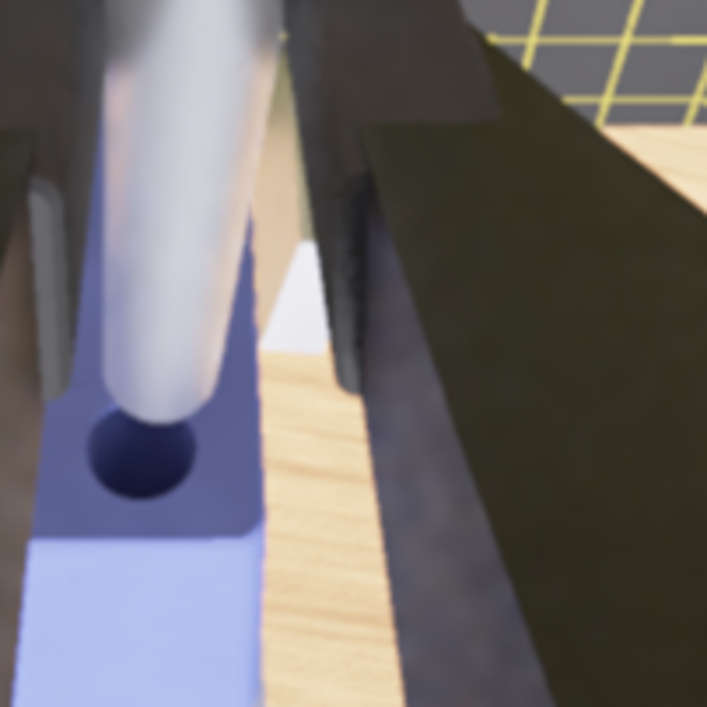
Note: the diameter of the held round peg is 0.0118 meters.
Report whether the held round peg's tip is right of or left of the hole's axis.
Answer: right

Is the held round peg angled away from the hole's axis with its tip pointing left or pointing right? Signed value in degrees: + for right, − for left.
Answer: -2.6

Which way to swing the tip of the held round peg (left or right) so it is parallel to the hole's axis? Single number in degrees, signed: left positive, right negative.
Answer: -2.6

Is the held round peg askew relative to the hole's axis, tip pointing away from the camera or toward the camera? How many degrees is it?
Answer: 11.8° away

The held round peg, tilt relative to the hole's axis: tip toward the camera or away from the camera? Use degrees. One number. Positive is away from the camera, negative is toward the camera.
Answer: +11.8
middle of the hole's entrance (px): (141,447)
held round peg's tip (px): (160,364)
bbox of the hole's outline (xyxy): [86, 397, 196, 500]
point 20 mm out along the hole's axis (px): (135,349)
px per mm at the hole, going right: 9.1
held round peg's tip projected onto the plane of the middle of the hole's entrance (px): (164,446)
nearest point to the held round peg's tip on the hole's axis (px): (136,365)
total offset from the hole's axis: 2.5 mm
